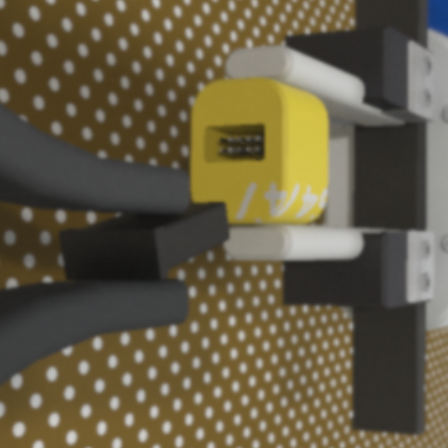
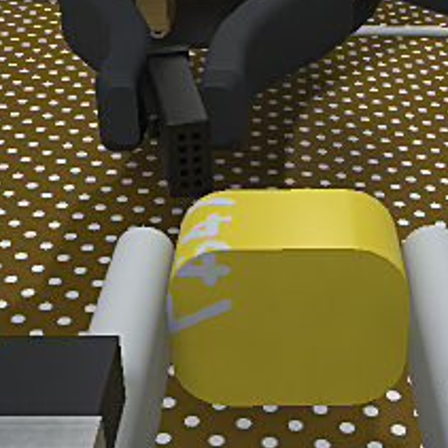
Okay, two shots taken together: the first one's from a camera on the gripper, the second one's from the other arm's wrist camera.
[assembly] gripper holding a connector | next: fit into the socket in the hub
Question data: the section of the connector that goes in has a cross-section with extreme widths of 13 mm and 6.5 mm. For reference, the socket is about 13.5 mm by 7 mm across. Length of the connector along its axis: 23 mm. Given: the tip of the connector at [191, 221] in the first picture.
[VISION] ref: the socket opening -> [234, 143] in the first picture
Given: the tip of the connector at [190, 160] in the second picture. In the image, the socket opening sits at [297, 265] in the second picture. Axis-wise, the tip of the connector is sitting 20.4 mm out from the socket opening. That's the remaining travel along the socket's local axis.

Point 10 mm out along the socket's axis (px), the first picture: [201, 136]
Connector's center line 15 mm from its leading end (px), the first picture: [141, 242]
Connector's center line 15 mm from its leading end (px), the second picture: [175, 111]
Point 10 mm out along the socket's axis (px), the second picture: [297, 229]
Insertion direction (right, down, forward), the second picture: [0.00, 0.48, -0.88]
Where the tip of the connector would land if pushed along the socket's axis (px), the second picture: [176, 224]
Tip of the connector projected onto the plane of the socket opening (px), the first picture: [261, 224]
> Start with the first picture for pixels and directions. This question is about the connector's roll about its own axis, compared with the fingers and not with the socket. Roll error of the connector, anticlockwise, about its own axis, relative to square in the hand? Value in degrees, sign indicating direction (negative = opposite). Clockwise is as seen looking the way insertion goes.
1
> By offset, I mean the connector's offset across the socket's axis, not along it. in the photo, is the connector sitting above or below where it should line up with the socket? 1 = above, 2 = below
2
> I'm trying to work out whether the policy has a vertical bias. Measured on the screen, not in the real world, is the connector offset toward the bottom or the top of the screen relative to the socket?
Bottom
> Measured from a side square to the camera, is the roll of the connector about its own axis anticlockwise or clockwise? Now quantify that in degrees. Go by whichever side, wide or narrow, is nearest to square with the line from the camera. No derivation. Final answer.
Clockwise, 19°
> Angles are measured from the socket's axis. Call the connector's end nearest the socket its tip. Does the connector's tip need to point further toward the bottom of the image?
Yes
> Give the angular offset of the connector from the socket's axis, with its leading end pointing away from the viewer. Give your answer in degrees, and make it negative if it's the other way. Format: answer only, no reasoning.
10
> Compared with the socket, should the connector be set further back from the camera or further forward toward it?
Further back
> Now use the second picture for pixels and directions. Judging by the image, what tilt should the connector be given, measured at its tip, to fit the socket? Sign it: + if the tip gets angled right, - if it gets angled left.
-14°
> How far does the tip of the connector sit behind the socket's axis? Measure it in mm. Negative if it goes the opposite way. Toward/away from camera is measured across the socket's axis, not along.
-4.3
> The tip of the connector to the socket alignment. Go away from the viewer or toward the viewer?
Away
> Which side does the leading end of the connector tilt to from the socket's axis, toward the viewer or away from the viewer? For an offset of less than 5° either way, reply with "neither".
Away
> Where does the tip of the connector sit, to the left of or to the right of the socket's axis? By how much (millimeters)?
Left, 16.0 mm
